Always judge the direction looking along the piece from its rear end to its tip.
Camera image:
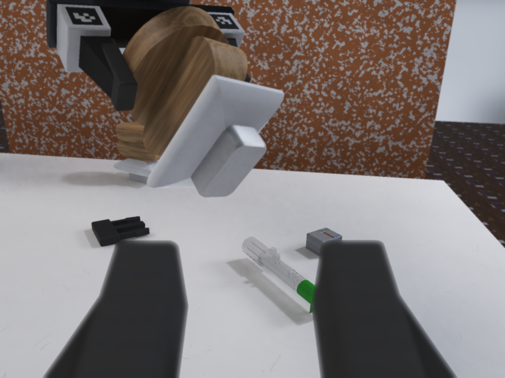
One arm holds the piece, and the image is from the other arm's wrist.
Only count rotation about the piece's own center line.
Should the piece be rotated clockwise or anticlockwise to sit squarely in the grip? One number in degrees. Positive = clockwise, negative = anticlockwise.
15
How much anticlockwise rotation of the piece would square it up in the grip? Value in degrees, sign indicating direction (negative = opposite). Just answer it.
-15
